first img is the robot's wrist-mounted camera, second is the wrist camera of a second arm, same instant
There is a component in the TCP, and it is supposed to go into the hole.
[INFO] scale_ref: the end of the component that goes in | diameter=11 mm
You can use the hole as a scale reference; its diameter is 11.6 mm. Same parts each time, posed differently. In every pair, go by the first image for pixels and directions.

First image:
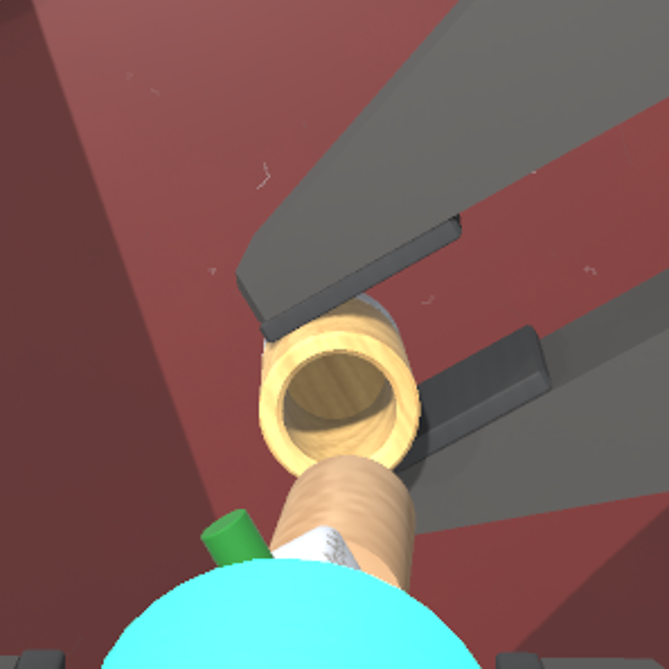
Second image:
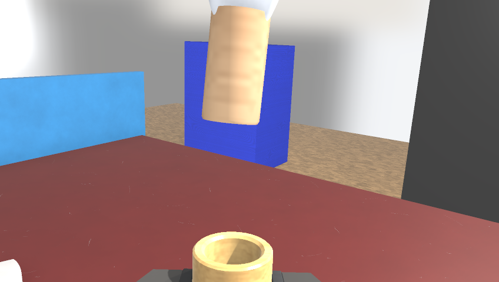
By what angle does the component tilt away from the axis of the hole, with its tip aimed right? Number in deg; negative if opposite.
7
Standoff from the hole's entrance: 26 mm

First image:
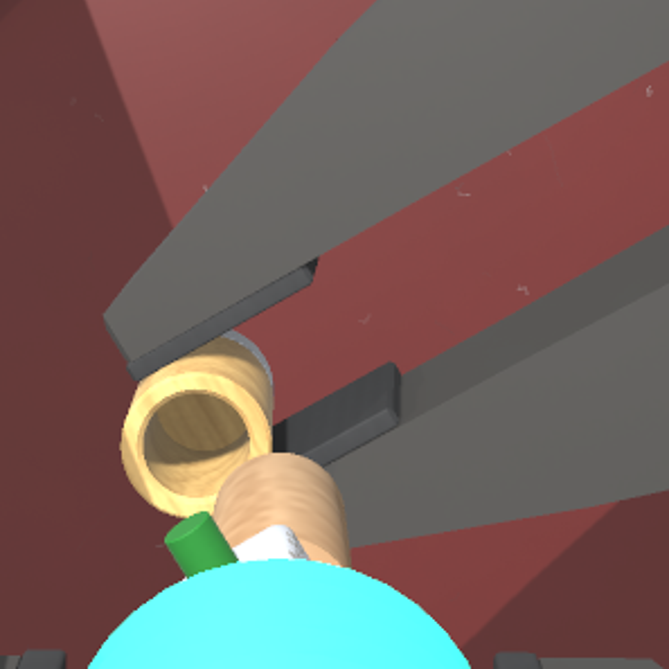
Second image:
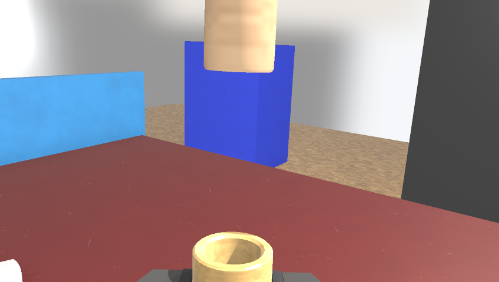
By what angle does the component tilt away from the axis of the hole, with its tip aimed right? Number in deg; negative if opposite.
0
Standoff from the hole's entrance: 36 mm
